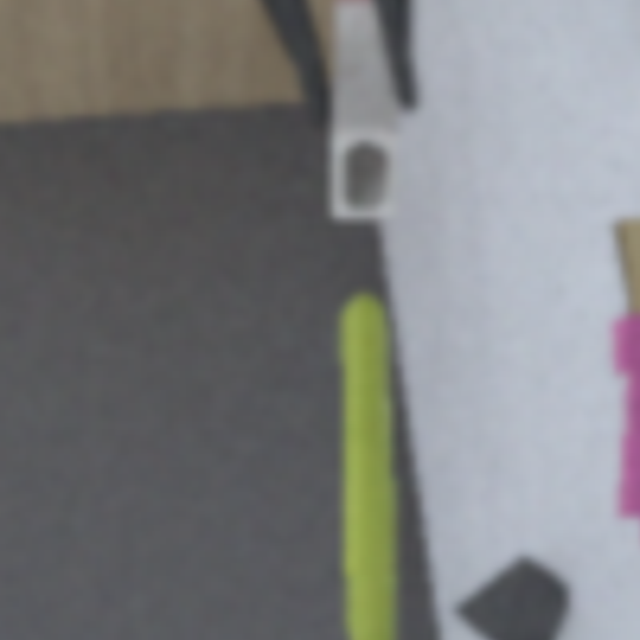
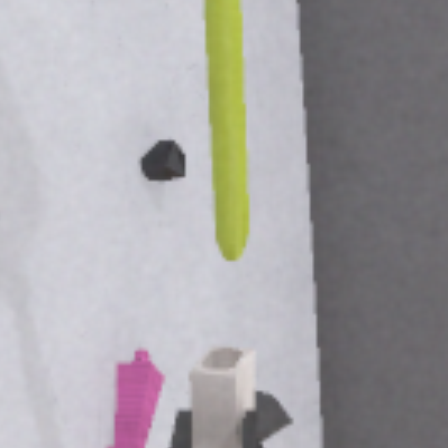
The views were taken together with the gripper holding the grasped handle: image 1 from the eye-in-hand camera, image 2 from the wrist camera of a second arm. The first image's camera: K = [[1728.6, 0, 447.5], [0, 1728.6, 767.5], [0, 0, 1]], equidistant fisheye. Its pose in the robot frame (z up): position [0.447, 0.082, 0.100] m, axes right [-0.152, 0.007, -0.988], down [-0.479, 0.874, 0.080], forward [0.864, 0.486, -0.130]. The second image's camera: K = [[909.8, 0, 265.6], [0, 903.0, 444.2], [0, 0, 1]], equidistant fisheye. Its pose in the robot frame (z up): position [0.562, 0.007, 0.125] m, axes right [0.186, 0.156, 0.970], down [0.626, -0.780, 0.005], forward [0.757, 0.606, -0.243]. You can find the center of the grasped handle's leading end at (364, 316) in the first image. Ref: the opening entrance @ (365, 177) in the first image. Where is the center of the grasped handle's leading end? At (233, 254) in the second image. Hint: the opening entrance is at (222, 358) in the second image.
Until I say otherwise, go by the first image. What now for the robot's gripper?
Tilt the grasped handle's rear end 6° away from the camera, pivoting on its leading end. Roll it 2° clockwise, as seen from its rear end. Shift the grasped handle 9.8 mm toward the camera. Then push it straight in.
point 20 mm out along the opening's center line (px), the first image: (364, 267)
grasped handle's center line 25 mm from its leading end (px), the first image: (367, 431)
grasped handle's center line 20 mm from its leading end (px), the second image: (229, 154)
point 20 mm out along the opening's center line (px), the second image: (221, 256)
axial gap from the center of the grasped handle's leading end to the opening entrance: 17.8 mm
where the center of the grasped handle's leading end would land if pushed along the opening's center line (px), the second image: (234, 341)
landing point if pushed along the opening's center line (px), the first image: (364, 235)
